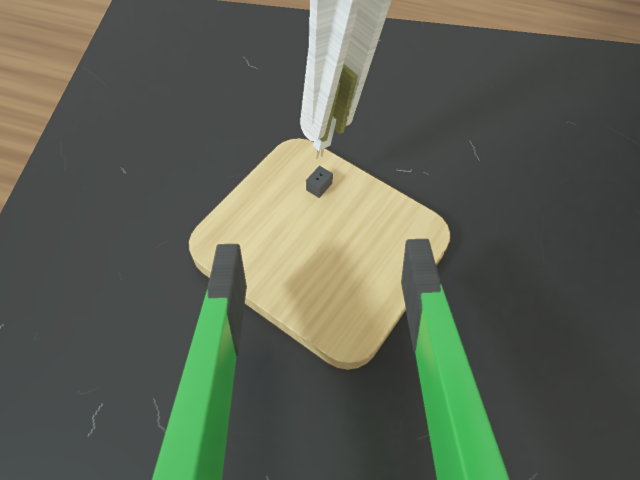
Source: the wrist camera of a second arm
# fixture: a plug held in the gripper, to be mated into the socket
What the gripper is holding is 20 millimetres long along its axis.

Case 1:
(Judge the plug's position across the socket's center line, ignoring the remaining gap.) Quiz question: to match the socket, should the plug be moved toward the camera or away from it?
Toward it
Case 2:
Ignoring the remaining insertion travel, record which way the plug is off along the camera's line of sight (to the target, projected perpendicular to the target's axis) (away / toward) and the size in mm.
Away, 2.9 mm
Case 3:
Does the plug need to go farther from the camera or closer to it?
Closer to the camera, by 2.9 mm.
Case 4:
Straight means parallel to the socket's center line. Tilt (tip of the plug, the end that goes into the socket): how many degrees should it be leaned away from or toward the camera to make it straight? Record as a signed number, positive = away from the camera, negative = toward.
6°
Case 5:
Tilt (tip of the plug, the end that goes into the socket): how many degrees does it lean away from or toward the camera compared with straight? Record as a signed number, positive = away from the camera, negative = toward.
-6°
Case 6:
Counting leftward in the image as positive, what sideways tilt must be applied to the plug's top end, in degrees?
8°
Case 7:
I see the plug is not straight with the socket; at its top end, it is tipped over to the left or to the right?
It is tipped to the right.
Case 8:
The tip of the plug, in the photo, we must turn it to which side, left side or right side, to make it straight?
right
